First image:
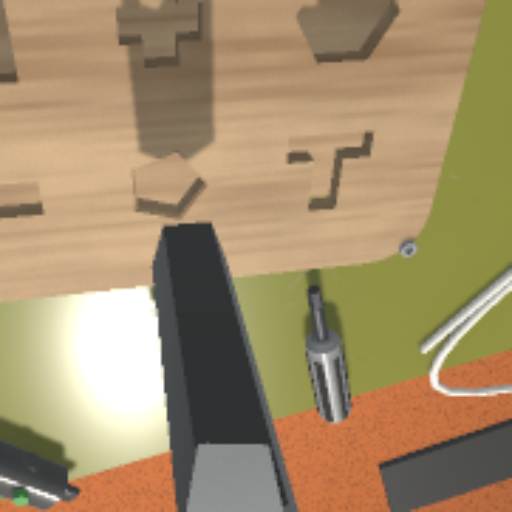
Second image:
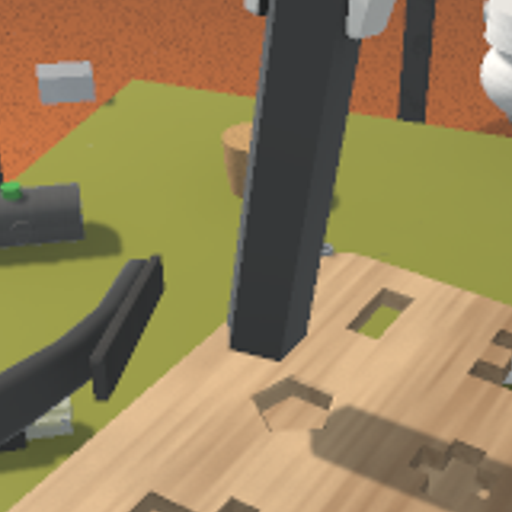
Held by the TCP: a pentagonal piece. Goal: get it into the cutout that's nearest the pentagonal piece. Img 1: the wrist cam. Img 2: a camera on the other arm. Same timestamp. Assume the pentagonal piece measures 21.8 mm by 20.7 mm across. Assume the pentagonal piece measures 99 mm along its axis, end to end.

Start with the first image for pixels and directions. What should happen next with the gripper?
Tilt the pentagonal piece's back end 7° away from the viewer, pivoting on its tip. Twist it 17° anticlockwise, as seen from its back end. Shift the pentagonal piece 2 mm to the left and 9 mm toward the viewer. Then push it straight in.
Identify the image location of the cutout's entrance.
(167, 187)
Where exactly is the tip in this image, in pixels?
(188, 252)
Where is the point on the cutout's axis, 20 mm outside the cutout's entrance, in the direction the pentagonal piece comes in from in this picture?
(176, 224)
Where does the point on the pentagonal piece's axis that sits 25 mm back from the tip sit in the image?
(198, 300)
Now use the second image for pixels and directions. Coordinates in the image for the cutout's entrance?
(295, 404)
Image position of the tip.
(263, 334)
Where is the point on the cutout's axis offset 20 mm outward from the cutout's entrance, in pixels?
(296, 346)
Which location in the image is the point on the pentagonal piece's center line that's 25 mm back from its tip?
(275, 257)
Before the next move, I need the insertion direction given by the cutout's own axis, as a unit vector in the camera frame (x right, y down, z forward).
[-0.04, 0.84, 0.54]
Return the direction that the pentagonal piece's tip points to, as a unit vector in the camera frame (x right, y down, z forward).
[-0.17, 0.82, 0.55]
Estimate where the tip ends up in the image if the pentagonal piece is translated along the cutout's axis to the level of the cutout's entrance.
(263, 399)
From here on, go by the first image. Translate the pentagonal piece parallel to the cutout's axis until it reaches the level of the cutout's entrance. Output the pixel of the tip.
(177, 209)
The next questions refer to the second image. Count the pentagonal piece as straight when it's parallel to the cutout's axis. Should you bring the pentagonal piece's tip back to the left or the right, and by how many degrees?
The right, 7°
